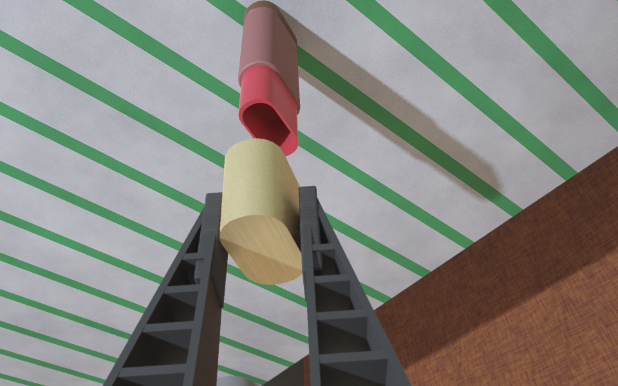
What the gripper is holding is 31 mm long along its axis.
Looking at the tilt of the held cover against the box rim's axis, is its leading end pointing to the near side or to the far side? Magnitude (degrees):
near side, 3 degrees

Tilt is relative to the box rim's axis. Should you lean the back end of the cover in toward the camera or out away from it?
toward

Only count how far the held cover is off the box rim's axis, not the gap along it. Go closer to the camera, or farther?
Farther.

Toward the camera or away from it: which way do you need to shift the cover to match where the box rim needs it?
Away

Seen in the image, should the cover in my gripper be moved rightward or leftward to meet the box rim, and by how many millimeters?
Rightward, 1.5 mm

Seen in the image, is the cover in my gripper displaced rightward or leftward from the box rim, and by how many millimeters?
Leftward, 1.5 mm

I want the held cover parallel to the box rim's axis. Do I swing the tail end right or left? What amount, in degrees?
left, 1 degree

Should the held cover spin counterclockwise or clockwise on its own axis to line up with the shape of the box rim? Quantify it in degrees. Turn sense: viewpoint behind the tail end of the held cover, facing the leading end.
counterclockwise, 11 degrees

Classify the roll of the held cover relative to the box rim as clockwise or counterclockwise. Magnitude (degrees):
clockwise, 11 degrees

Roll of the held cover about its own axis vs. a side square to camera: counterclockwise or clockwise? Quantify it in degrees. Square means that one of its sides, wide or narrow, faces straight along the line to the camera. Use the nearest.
counterclockwise, 21 degrees

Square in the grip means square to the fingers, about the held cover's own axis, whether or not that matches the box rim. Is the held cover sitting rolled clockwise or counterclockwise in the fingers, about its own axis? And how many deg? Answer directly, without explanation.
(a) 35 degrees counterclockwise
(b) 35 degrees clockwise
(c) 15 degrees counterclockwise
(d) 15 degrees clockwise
c

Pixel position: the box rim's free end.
(269, 129)

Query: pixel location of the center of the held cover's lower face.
(263, 176)

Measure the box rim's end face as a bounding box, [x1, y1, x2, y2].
[238, 98, 298, 157]

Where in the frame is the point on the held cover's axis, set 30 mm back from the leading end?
(264, 250)

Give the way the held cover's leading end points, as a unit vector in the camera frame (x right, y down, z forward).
[-0.06, -0.72, 0.70]

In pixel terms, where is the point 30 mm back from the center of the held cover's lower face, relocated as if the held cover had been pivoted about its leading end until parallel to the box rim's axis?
(261, 246)

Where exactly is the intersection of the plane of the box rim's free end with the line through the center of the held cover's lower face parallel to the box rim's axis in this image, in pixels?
(265, 124)

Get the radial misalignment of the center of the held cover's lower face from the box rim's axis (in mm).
2.9 mm
